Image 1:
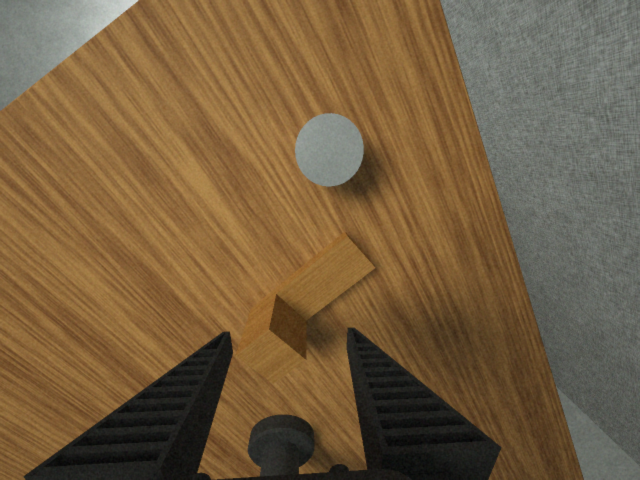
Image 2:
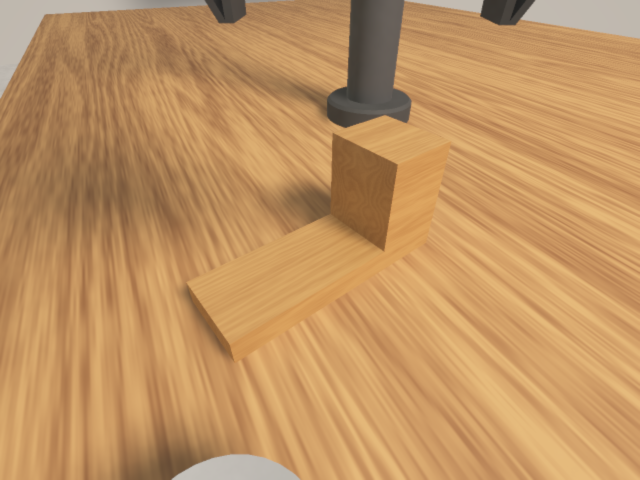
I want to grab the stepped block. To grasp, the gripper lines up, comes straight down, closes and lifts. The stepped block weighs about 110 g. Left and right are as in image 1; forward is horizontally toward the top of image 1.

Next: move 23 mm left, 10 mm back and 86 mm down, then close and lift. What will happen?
The fingers miss it, and close on air.

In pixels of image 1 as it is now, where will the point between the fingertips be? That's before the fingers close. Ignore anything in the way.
(270, 276)
